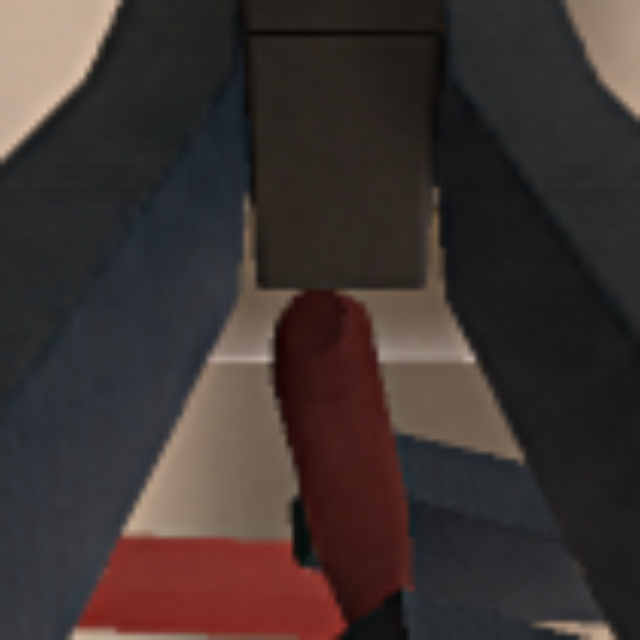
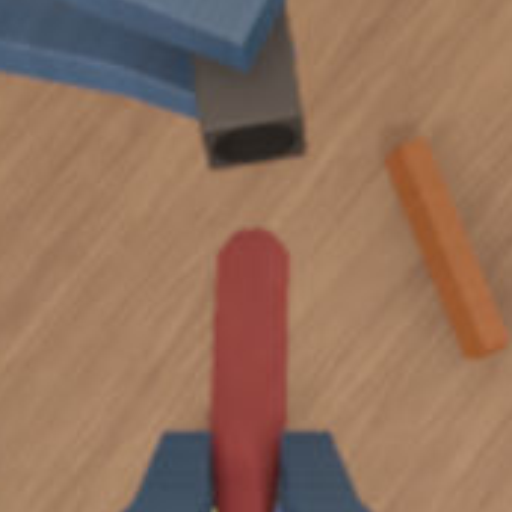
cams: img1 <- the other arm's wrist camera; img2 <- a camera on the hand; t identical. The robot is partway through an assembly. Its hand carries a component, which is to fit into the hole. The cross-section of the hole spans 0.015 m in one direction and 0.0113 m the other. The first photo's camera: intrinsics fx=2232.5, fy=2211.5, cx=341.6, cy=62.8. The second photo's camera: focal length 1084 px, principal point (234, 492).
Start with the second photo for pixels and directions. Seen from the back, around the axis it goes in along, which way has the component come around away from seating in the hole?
Counterclockwise
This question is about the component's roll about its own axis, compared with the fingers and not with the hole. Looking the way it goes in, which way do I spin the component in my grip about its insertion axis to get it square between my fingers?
Clockwise
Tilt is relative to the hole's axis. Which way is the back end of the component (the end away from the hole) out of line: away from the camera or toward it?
Toward it
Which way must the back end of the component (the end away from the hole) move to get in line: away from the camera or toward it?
Away from the camera
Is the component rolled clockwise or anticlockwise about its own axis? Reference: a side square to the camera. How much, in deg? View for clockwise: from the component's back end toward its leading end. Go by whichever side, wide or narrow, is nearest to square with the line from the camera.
10 degrees anticlockwise
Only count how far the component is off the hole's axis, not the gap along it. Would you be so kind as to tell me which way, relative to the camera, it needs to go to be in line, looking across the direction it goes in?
Toward the camera
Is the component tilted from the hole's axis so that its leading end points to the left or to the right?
right
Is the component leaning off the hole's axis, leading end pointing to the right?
yes
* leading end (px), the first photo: (315, 321)
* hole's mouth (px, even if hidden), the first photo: (342, 201)
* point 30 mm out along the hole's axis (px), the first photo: (342, 366)
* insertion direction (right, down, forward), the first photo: [0.00, -0.58, -0.82]
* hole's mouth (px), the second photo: (254, 144)
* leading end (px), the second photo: (253, 237)
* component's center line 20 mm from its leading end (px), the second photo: (250, 340)
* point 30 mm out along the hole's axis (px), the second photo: (276, 302)
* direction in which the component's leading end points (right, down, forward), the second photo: [0.03, -0.94, 0.34]
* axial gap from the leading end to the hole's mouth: 16.4 mm
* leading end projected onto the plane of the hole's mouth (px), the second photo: (242, 153)
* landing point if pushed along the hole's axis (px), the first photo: (313, 226)
